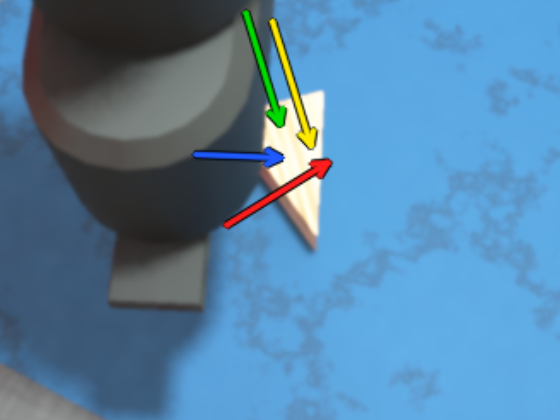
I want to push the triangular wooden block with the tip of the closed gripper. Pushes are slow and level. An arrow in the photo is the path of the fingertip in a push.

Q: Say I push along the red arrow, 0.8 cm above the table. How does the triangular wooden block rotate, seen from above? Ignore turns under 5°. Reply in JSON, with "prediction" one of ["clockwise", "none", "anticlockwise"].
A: {"prediction": "anticlockwise"}

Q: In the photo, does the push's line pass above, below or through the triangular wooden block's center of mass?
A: Below it

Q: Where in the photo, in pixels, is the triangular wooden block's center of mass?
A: (289, 155)
